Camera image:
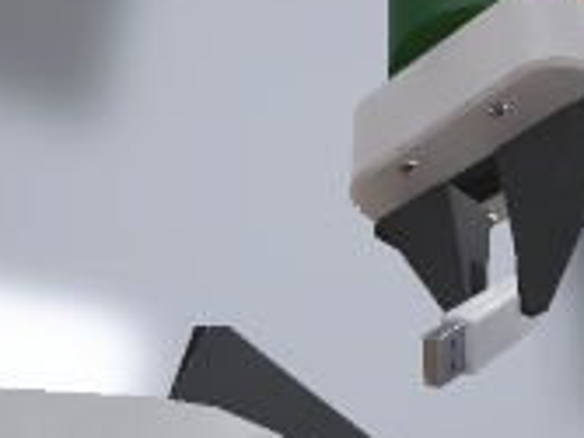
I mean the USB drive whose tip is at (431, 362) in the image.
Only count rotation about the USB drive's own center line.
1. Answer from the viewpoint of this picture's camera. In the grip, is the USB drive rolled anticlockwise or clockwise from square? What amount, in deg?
clockwise, 28.5°
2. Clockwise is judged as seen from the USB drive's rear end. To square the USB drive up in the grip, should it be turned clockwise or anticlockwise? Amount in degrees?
clockwise, 28.5°
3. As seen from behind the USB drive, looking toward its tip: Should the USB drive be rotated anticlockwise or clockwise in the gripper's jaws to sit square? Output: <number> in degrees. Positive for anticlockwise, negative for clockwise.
-28.5
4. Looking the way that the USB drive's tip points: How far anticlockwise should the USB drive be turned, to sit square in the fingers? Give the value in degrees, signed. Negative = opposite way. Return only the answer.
-28.5
